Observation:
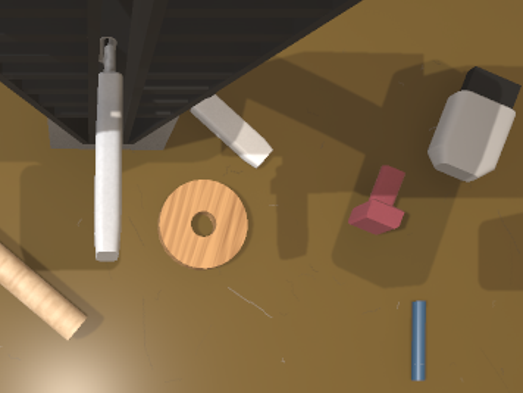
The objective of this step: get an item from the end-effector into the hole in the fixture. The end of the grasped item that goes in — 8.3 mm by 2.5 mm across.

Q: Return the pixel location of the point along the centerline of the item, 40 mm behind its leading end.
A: (107, 230)
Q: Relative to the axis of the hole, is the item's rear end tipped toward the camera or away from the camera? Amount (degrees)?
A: Toward, 2°
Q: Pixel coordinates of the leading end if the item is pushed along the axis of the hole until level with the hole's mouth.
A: (109, 53)
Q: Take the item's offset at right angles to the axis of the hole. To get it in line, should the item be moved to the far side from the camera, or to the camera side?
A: To the camera side, 1.5 mm.
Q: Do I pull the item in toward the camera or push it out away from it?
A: Pull it in toward the camera, 1.5 mm.
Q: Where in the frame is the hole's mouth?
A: (106, 50)
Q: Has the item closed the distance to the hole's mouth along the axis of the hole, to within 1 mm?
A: Yes
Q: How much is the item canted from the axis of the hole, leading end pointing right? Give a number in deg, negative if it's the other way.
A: +1
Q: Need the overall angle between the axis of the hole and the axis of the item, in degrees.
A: 2°
